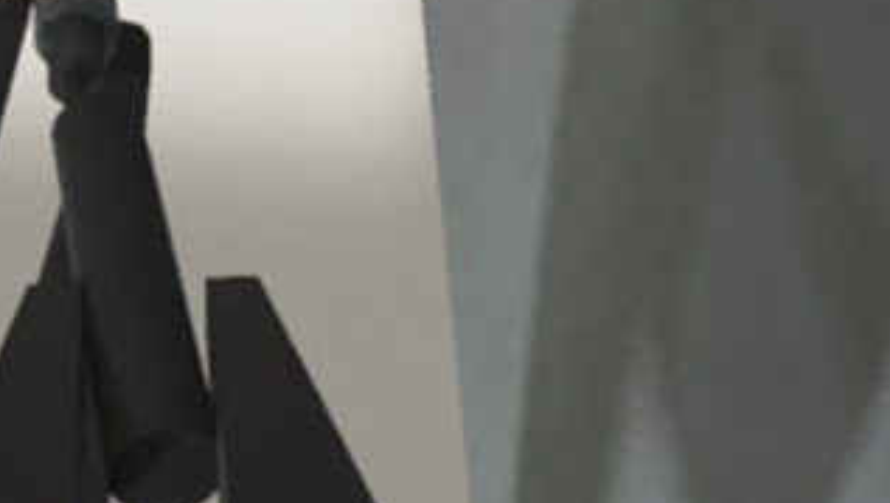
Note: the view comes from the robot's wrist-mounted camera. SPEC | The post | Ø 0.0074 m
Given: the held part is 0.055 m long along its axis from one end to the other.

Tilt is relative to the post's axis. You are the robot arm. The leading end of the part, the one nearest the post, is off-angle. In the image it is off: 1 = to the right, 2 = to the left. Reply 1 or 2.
2

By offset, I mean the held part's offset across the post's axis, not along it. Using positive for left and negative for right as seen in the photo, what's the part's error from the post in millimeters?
-3 mm

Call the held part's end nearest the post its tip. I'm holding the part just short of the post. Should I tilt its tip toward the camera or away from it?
Away from the camera.
